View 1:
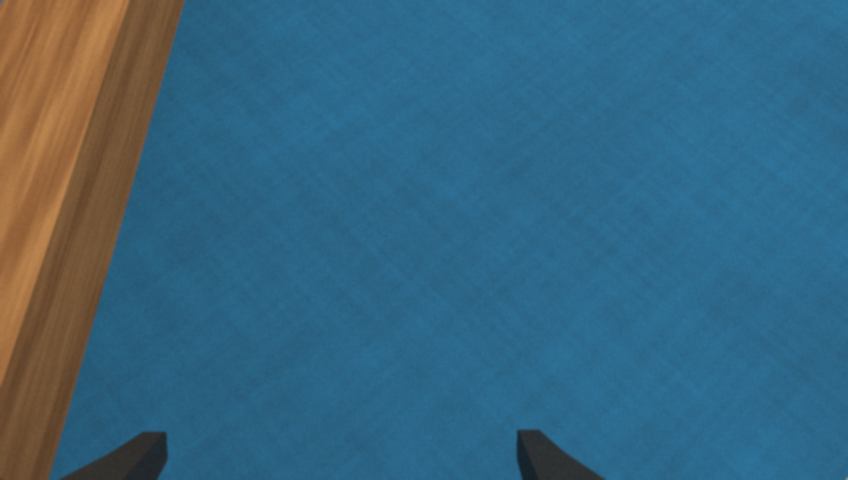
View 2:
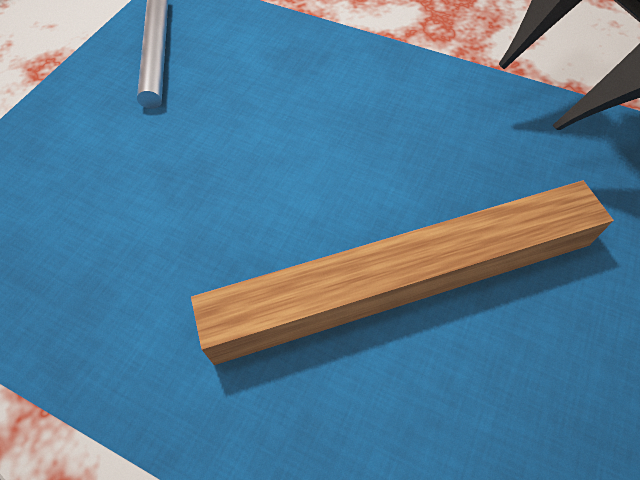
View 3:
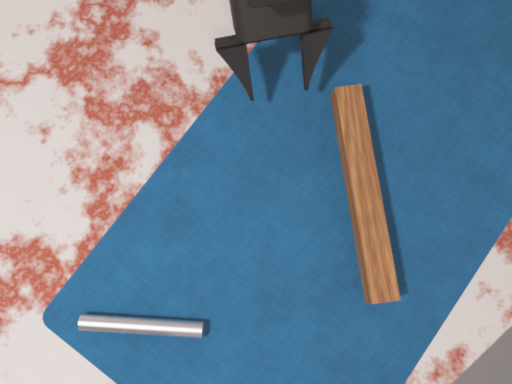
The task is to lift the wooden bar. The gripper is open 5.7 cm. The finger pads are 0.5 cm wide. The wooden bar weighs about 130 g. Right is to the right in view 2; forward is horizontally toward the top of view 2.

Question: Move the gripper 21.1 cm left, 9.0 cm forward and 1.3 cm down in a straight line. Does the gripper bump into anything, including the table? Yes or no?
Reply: No
